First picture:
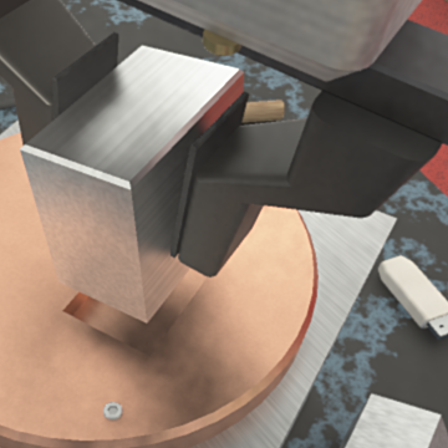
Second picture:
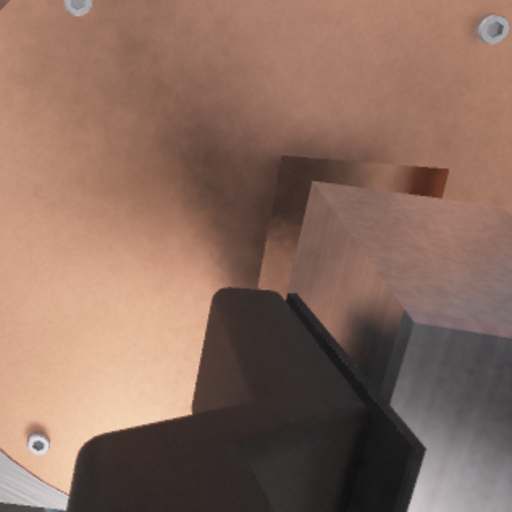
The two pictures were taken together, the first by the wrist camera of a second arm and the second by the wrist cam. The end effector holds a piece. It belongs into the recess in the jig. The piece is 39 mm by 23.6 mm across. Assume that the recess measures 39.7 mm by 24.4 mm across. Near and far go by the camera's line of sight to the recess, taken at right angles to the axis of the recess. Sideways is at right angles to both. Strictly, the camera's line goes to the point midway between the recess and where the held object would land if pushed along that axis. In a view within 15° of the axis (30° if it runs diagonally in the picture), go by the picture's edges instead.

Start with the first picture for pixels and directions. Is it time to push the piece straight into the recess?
Not yet. Tilt the piece's tail end 5° right and 2° to the near side, pivoting on its leading end. Then guide it straight in.
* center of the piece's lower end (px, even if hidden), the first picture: (150, 247)
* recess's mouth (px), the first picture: (149, 277)
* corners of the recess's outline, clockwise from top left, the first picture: (148, 211), (229, 246), (150, 356), (62, 311)
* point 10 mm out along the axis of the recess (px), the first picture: (149, 249)
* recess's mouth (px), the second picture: (338, 281)
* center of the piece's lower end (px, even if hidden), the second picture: (367, 318)
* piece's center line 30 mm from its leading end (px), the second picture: (459, 469)
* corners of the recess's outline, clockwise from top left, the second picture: (281, 155), (449, 169), (391, 397), (240, 381)
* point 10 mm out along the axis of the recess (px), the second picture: (365, 314)
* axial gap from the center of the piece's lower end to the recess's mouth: 11 mm
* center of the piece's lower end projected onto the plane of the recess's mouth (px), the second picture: (339, 282)
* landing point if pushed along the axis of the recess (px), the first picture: (149, 277)
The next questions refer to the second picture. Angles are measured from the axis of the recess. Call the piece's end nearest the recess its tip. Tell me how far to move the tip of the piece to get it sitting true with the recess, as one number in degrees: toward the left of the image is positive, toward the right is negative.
4°
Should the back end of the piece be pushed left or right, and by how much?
Right, 4°
